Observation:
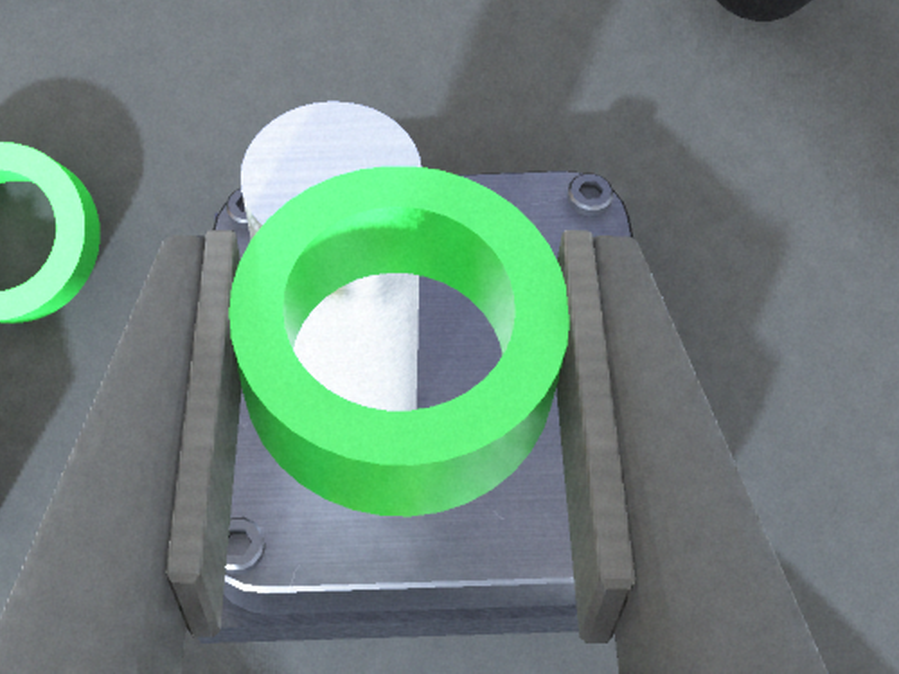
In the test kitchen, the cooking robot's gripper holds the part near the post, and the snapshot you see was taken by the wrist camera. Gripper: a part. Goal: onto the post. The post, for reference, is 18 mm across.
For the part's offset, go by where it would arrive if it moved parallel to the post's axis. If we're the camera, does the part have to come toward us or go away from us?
away from us
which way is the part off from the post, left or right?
right
